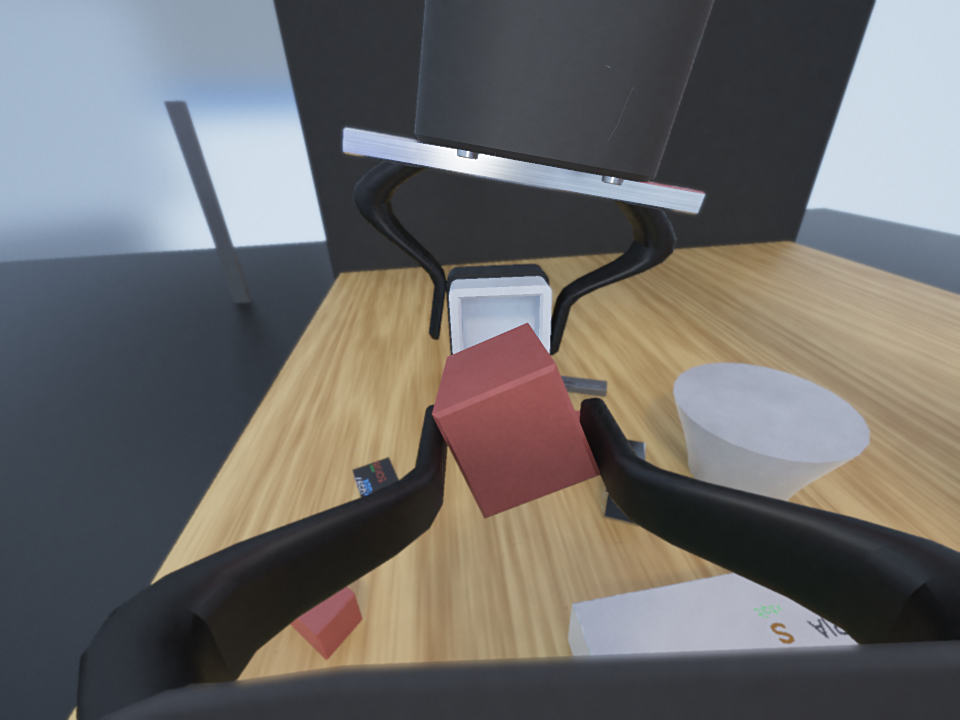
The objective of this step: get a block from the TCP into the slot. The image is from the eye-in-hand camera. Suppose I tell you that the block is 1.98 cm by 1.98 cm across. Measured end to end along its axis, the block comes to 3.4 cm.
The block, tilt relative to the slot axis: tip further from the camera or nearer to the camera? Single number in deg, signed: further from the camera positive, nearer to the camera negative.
8.6
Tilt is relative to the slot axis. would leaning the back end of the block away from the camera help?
yes
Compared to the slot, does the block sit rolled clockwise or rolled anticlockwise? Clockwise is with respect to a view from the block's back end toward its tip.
Anticlockwise
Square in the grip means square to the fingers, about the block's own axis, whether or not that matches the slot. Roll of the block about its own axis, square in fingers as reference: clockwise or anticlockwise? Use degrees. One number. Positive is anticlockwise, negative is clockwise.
21.4
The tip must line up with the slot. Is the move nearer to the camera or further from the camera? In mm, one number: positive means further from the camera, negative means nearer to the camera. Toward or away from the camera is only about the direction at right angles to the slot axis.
0
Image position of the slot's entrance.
[501, 335]
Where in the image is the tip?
[503, 377]
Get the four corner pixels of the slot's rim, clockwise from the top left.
[460, 299], [540, 296], [538, 368], [464, 371]
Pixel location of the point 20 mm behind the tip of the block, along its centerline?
[510, 410]
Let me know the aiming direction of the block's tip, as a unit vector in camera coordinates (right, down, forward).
[0.00, -0.26, 0.97]
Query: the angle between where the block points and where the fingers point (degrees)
8.3
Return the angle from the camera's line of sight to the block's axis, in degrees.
18.3
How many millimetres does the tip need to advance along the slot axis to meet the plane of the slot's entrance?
28 mm
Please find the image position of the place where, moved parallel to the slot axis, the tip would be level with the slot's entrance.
[496, 335]
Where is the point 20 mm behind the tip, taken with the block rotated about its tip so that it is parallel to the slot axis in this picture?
[512, 425]
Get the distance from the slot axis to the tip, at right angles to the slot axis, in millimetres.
1
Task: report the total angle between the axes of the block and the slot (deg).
8.7
